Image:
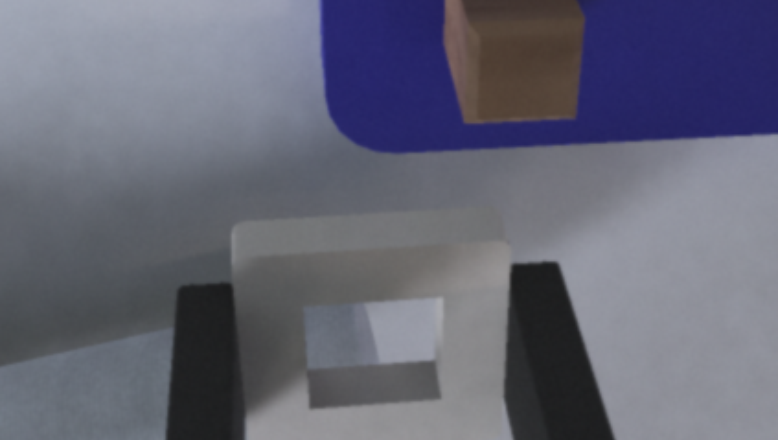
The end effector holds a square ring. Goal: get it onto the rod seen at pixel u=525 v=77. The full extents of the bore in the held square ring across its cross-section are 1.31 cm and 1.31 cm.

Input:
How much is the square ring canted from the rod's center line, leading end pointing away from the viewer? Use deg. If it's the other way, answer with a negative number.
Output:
0
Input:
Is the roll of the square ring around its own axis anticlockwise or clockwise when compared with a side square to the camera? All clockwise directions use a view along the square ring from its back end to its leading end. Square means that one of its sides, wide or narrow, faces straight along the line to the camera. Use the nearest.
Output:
Clockwise
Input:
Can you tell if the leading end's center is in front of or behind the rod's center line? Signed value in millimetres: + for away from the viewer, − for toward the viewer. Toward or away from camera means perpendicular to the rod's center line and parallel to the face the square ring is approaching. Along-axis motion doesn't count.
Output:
15.3
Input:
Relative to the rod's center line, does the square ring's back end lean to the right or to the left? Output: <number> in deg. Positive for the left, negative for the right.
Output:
0
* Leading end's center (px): (370,315)
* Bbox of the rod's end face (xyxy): [476, 33, 575, 119]
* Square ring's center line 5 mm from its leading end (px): (374,349)
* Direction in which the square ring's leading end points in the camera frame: [-0.11, -0.55, 0.83]
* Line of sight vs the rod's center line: 32°
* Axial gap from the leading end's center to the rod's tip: 13.3 mm
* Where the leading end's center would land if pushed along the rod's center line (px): (361,236)
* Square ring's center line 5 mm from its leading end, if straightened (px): (374,349)
